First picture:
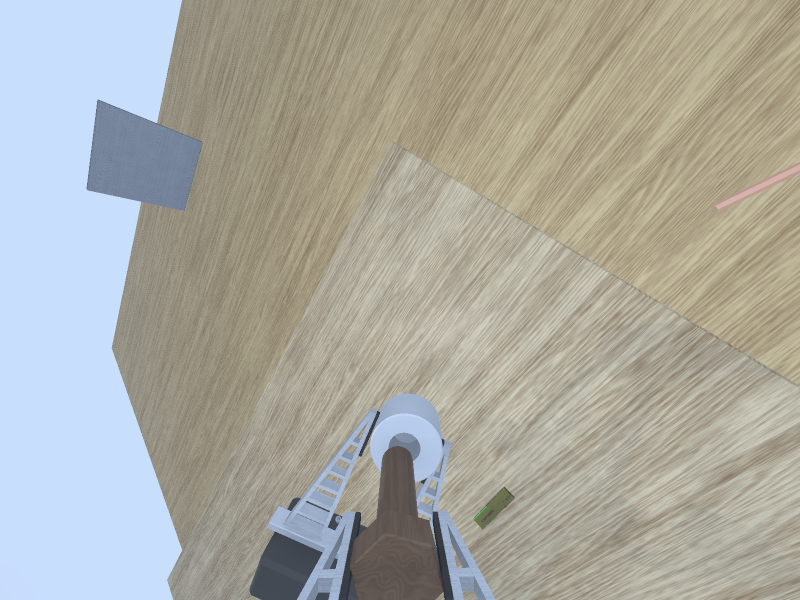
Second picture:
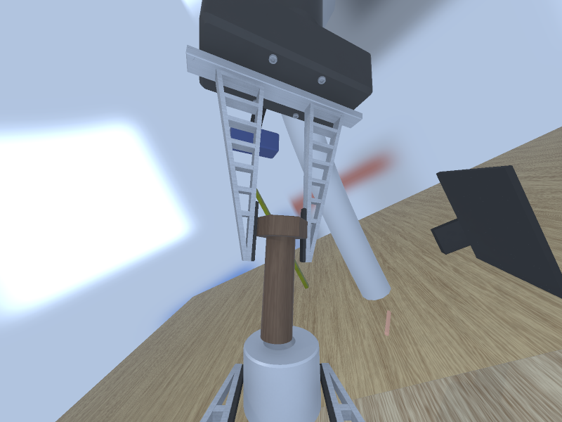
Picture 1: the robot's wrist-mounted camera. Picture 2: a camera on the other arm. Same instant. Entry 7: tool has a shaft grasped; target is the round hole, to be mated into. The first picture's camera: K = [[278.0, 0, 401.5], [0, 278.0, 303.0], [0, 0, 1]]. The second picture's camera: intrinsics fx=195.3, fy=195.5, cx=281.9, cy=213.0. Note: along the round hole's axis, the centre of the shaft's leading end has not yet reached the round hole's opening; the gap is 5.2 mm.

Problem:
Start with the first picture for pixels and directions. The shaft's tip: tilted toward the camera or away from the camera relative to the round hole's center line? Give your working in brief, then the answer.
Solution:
Tip at [397, 461]
50 mm back along its center line: [397, 538]
If it were straight, that would be at [385, 544]
The difference has a component of 7.1 px toward the camera
At about 2.36 px/mm, that's 7.1 / 2.36 = 3.0 mm
Its tail end leans asin(3.0 / 50) = 3° that way, so its tip points away from the camera
=> Away

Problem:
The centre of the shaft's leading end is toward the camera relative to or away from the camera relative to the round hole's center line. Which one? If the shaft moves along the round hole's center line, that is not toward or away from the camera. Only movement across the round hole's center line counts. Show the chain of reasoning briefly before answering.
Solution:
The first picture: tip at [397, 461], round hole at [404, 447]
The second picture: tip at [276, 336], round hole at [279, 340]
Let g be the gap along the axis, d the offset away from the first picture's camera, and s the offset to the right in the first picture
s ≈ -3.0 mm
In the first picture it looks 7.3 mm out along the axis: 0.53 g + 0.85 d + 0.01 s = 7.3
In the second picture it looks 1.9 mm out along the axis: 0.89 g - 0.44 d + 0.11 s = 1.9
Solving: g = 5.2 mm, d = 5.4 mm
=> Away

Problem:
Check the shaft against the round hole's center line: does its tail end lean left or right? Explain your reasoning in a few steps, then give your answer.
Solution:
Tip at [397, 461]
50 mm back along its center line: [397, 538]
If it were straight, that would be at [385, 544]
The difference has a component of 10.8 px right
At about 2.58 px/mm, that's 10.8 / 2.58 = 4.2 mm
Its tail end leans asin(4.2 / 50) = 5° that way, so its tip points left
=> Right

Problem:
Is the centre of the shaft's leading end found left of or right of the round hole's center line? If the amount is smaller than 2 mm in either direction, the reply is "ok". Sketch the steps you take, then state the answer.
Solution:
Tip at [397, 461], round hole at [404, 447]
Gap along the axis ≈ 5.2 mm
Pushed straight in, it lands at [398, 455]
Its miss has a component of 5.2 px left
Scale that way ≈ 1.71 px/mm
Offset = 5.2 / 1.71 = 3.0 mm
=> Left
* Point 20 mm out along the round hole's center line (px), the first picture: [401, 471]
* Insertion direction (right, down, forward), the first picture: [0.07, -0.08, 0.99]
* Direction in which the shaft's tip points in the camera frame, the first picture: [-0.02, -0.03, 1.00]
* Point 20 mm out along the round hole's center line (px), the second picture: [278, 304]
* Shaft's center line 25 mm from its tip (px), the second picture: [278, 289]
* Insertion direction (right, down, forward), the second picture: [0.02, 0.99, -0.11]
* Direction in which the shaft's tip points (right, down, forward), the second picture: [-0.04, 0.98, -0.19]
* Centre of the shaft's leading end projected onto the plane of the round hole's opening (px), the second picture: [276, 346]
